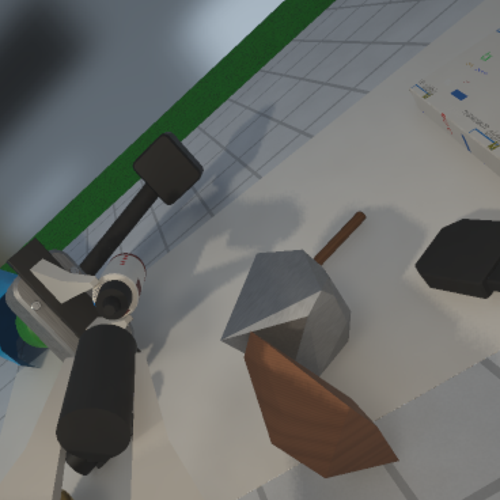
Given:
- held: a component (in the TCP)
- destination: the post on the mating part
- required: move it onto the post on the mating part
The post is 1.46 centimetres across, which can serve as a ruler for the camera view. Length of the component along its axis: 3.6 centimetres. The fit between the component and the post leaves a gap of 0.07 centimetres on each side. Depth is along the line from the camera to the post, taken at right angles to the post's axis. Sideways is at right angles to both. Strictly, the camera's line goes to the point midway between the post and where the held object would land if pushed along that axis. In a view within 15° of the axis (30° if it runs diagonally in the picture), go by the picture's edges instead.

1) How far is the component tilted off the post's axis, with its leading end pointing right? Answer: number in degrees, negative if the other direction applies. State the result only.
-7
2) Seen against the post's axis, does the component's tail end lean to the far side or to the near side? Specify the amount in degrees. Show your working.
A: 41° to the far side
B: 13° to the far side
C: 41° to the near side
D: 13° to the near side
If it were straight, the component would be seen about 25° from end-on
It's seen about 38° from end-on
Its tail end leans 38 - 25 = 13° to the far side, so its leading end points to the near side
Final answer: B
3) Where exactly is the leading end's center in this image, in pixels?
(107, 347)
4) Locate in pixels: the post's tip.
(109, 310)
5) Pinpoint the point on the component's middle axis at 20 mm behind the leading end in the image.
(100, 391)
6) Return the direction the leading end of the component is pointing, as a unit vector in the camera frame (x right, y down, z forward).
[-0.01, -0.51, 0.86]
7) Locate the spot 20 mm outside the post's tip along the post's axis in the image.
(100, 329)
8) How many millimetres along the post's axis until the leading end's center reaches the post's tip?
29.3 mm
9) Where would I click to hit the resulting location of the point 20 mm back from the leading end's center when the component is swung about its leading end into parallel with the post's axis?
(97, 375)
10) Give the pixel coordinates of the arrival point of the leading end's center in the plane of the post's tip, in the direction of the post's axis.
(119, 317)
